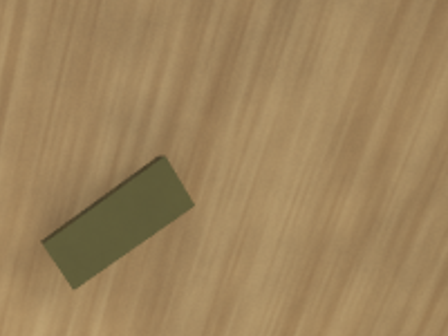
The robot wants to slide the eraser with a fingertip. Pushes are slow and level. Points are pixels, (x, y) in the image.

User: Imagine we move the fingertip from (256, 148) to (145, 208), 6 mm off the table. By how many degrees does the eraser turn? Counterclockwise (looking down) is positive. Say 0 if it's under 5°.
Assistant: 0
